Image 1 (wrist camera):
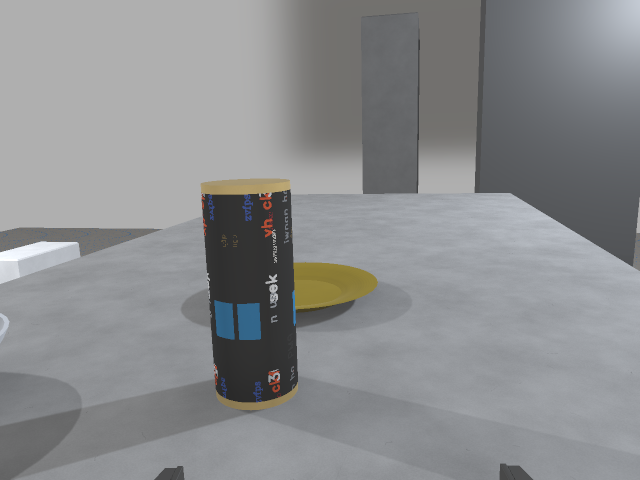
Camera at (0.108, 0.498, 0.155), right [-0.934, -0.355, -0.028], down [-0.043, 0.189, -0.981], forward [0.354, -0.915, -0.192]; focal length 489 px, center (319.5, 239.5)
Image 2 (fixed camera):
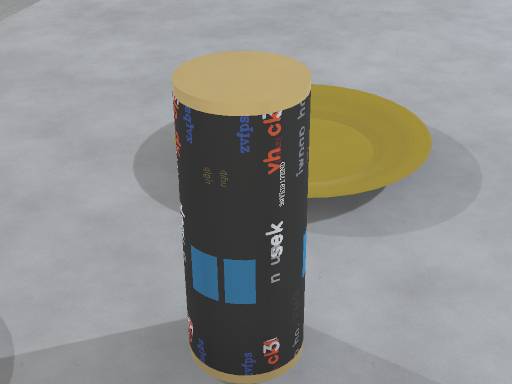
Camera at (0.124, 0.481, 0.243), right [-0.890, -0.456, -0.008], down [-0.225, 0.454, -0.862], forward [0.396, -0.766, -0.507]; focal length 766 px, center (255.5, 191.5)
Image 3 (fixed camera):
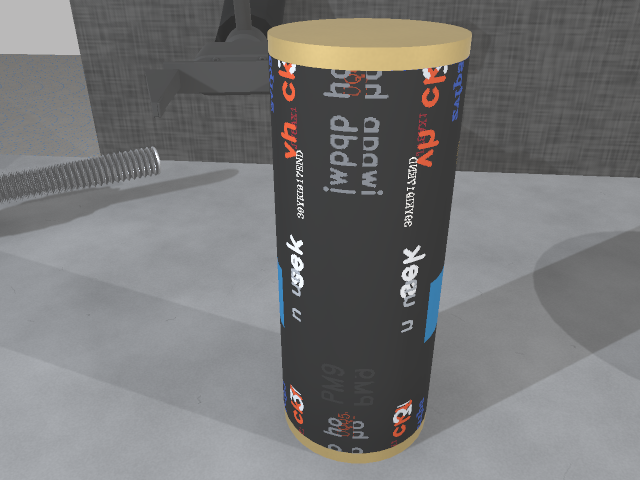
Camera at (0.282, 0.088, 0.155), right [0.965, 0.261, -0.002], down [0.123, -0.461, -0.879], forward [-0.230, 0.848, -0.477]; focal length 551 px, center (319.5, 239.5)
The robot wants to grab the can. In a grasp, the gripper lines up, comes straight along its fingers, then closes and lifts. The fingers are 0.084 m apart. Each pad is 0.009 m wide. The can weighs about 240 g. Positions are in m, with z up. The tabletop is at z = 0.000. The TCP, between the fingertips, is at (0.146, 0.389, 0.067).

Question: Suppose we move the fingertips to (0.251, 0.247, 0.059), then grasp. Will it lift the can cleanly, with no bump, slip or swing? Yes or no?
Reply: Yes

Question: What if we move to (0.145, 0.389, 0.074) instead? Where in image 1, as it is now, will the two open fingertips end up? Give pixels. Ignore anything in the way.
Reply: (185, 457) and (503, 455)
